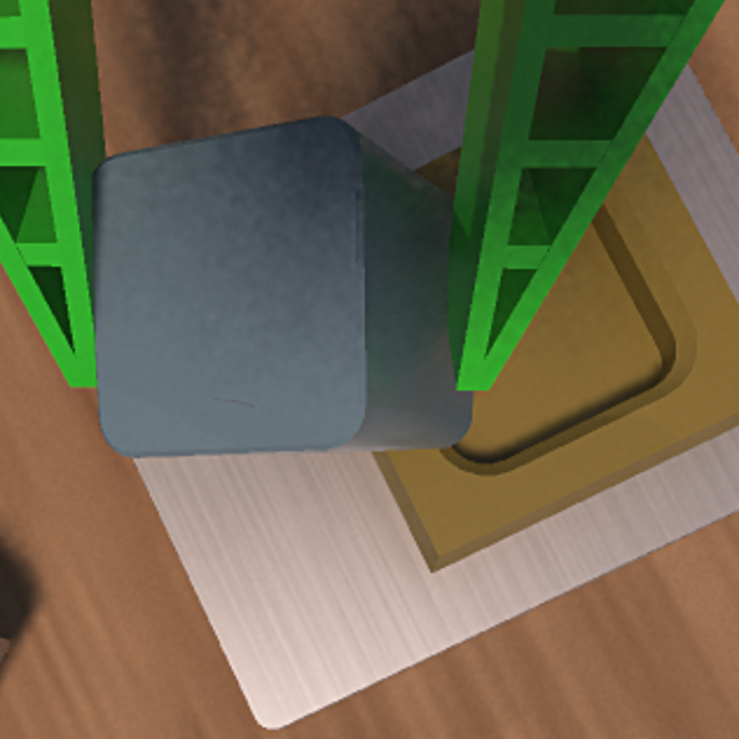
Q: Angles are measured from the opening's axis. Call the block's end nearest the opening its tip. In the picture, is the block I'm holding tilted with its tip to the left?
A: No

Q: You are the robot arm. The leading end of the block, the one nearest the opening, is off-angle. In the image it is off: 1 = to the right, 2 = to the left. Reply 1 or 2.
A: 1

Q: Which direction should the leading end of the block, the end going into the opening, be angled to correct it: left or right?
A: left

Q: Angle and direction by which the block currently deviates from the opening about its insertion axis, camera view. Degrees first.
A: 27° clockwise

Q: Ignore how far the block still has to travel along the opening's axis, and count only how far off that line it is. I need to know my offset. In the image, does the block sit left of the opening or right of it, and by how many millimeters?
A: Left of it, 19.5 mm

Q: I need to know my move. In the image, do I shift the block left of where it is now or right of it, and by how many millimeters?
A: Right of it, 19.5 mm

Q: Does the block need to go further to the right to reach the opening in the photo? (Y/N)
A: Y

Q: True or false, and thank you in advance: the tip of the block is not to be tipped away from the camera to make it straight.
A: True

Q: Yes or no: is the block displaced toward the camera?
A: Yes

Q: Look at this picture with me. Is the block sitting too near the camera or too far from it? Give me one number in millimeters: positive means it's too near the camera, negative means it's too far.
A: +9.3 mm

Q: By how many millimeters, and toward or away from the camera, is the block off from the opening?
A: 9.3 mm toward the camera.
